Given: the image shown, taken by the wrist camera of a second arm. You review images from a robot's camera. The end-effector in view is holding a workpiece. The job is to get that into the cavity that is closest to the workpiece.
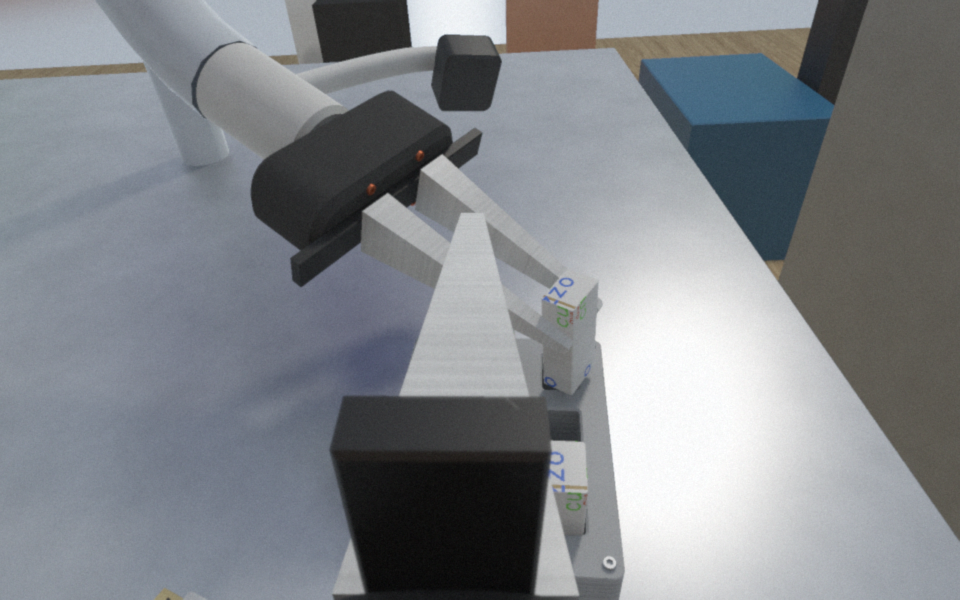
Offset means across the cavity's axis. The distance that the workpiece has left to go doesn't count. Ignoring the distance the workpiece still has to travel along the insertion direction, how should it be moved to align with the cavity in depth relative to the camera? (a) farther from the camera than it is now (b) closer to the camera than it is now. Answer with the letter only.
a
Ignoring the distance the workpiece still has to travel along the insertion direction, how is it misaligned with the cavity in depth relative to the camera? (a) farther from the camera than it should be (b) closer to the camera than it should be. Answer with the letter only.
b
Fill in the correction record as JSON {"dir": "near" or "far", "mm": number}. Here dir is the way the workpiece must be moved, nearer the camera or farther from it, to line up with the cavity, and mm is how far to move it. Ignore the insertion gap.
{"dir": "far", "mm": 6.1}
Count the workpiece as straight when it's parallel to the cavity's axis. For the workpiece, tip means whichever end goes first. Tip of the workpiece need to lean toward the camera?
Yes
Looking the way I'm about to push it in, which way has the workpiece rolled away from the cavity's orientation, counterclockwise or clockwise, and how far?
Clockwise, 31°.
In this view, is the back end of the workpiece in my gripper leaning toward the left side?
Yes
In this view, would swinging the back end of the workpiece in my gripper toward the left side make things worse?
Yes
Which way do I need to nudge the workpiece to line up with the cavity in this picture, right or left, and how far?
Left, 4.6 mm
